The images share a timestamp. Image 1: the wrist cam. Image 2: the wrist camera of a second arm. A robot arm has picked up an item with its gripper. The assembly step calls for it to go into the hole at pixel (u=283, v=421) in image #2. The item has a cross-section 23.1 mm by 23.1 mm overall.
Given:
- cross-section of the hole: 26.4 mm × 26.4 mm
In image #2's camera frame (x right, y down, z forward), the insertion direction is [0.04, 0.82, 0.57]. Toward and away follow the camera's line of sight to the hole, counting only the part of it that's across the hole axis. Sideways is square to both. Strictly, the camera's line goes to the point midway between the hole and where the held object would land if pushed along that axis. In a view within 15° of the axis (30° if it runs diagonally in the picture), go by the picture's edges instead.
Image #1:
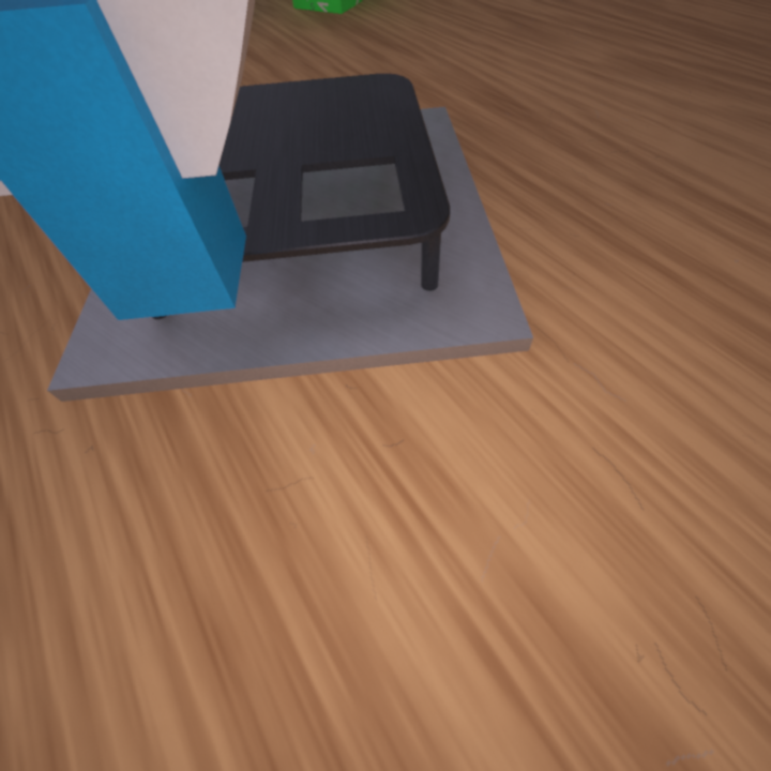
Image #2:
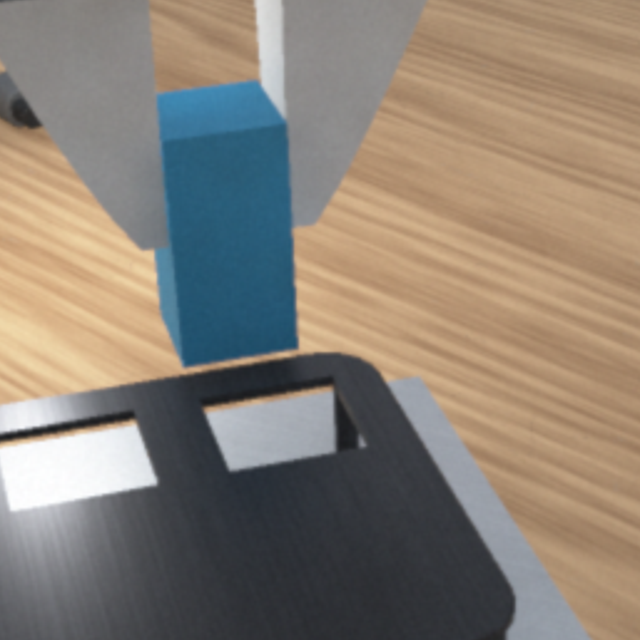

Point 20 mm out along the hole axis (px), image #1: (164, 119)
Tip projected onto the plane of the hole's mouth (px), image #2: (229, 343)
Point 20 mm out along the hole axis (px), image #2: (277, 327)
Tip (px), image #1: (186, 275)
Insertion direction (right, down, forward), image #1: [0.04, 0.57, 0.82]
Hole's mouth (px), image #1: (201, 201)
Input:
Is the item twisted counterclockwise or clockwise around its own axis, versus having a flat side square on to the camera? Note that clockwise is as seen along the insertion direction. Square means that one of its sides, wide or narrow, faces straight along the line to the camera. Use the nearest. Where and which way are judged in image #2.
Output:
Counterclockwise
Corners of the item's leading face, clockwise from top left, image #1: (144, 246), (246, 235), (235, 308), (118, 320)
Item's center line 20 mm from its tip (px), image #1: (136, 187)
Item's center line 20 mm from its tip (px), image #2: (221, 241)
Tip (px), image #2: (228, 331)
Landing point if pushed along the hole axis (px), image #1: (192, 284)
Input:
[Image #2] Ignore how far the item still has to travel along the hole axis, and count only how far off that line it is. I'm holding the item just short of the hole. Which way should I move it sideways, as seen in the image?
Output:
Right.
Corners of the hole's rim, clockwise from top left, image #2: (199, 398), (332, 375), (371, 445), (230, 471)
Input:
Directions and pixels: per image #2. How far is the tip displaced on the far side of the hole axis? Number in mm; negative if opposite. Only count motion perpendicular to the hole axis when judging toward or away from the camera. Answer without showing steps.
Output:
31.1
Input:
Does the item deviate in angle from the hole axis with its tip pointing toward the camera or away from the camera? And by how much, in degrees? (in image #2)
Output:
0.0°
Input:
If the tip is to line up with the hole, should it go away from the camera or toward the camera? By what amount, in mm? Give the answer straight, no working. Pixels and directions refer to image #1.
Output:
30.7 mm away
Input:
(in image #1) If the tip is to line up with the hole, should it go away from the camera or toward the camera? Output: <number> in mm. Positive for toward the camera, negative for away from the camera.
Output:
-30.7
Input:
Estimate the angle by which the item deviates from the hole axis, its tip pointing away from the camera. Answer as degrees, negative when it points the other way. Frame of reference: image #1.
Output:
0.0
